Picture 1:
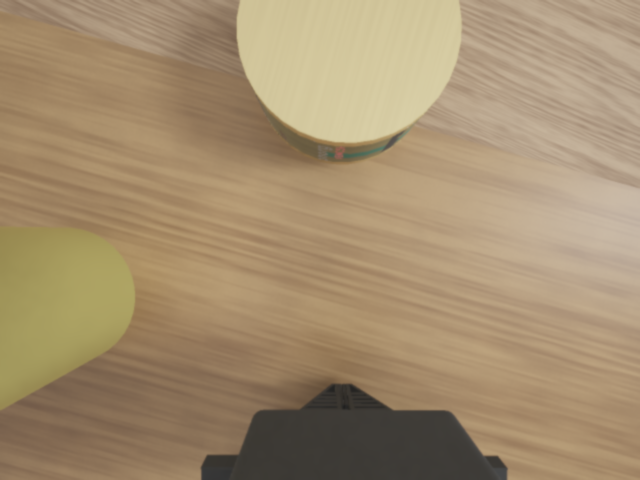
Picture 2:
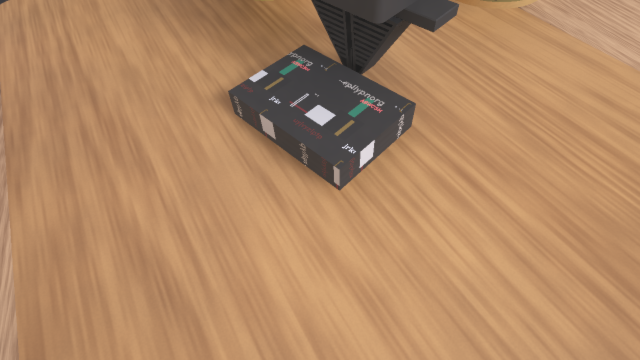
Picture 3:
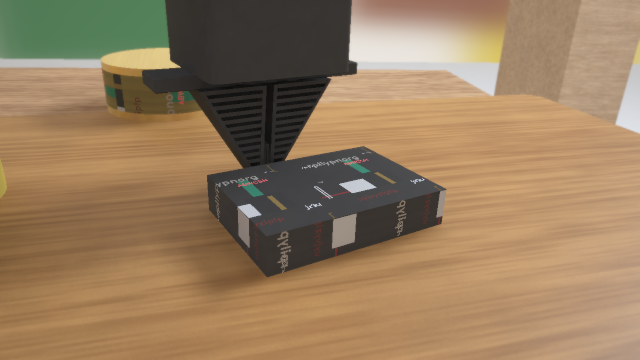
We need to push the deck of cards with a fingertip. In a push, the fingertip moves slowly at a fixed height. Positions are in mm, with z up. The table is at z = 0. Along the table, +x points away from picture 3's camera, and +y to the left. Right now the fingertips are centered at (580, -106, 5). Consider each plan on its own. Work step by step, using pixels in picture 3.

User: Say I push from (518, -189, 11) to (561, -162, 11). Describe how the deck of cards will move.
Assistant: Center of mass: (324, 199)
Path: (461, 229) to (379, 181)
Looking along the push, its line passes 29 mm right of the center of mass.
Pushing on the right turns it counterclockwise.
Answer: It slides, and turns counterclockwise by about 35° (seen from above).

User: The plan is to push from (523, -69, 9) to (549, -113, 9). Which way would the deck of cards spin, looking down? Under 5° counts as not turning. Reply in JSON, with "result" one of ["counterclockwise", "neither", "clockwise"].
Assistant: Center of mass: (324, 199)
Path: (145, 219) to (268, 192)
Looking along the push, its line passes 16 mm left of the center of mass.
Pushing on the left turns it clockwise.
Answer: {"result": "clockwise"}

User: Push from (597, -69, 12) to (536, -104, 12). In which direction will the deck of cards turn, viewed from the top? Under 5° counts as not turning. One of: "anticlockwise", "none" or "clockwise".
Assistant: Center of mass: (324, 199)
Path: (191, 146) to (242, 199)
Looking along the push, its line passes 34 mm right of the center of mass.
Pushing on the right turns it counterclockwise.
Answer: anticlockwise
